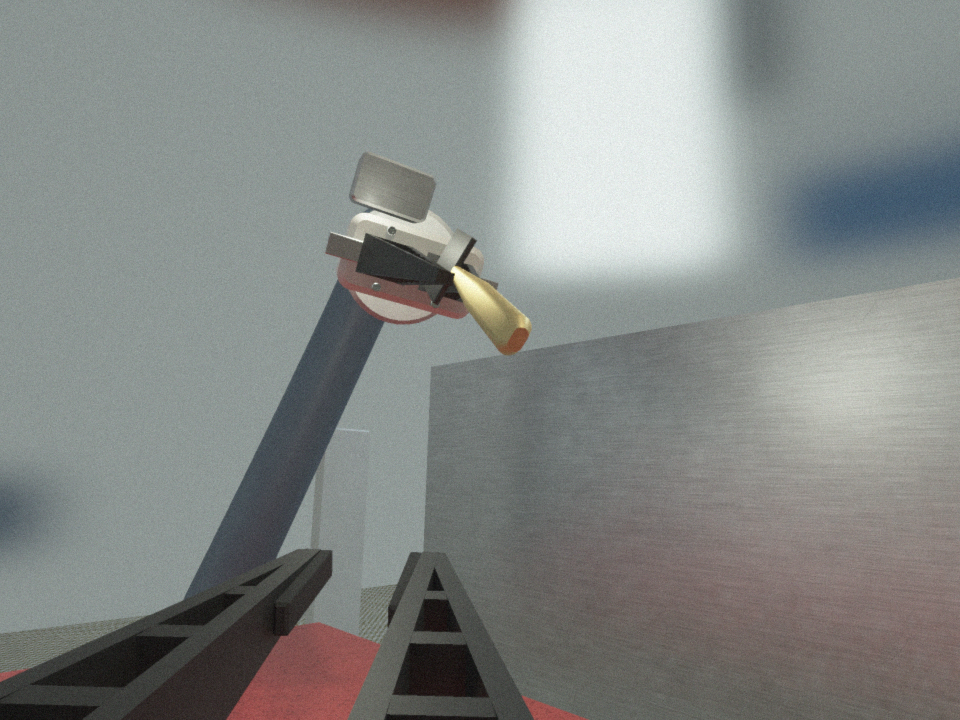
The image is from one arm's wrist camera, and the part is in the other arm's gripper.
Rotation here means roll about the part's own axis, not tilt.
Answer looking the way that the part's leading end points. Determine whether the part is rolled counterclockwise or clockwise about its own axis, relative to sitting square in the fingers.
Counterclockwise
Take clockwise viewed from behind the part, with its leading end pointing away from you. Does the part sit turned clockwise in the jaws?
No
